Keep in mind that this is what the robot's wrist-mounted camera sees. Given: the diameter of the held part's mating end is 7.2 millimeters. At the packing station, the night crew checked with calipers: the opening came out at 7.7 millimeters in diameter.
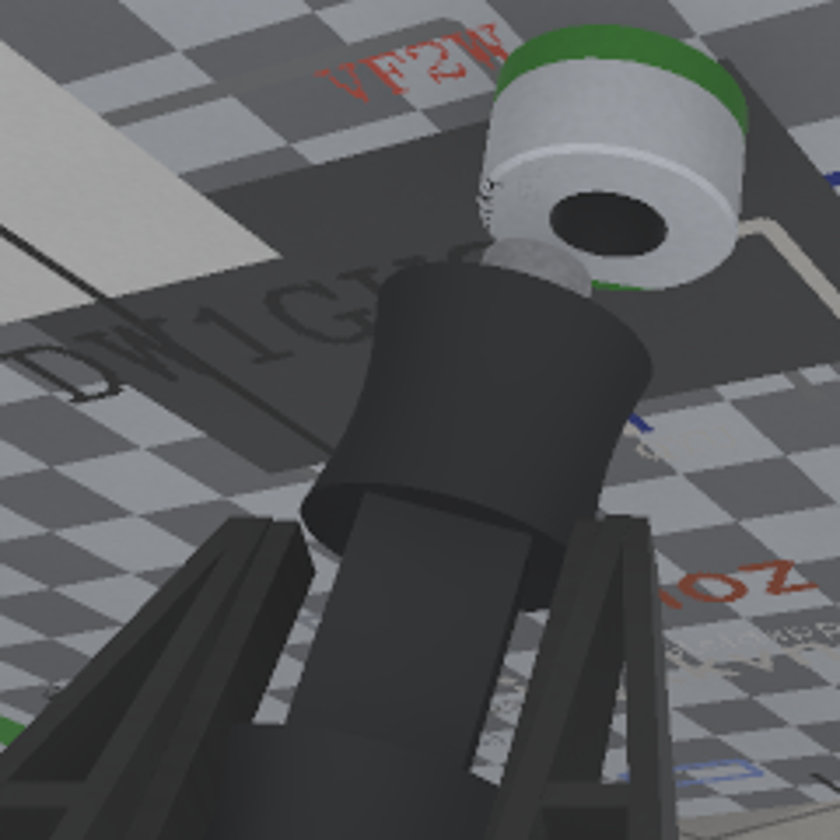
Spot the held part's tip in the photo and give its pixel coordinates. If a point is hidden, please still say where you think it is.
(539, 267)
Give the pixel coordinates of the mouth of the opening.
(608, 225)
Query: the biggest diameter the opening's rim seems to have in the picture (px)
119 px
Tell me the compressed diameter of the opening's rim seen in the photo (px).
64 px
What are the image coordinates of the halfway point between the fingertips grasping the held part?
(445, 543)
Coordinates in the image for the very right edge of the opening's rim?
(667, 234)
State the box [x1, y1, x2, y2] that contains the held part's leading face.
[485, 236, 593, 297]
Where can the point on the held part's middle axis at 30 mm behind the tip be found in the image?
(400, 694)
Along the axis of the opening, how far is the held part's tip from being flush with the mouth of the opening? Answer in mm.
2.3 mm
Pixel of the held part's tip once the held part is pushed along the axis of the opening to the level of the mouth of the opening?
(543, 238)
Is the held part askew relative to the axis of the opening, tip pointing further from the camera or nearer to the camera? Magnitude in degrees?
nearer, 3°
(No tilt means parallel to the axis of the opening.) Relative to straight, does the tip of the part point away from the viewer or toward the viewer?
toward
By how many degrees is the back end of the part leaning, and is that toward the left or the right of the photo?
9°, toward the left.
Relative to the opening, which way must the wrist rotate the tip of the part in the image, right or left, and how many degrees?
Left, 9 degrees
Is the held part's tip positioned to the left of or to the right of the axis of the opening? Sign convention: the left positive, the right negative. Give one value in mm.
4.0
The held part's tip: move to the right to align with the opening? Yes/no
yes
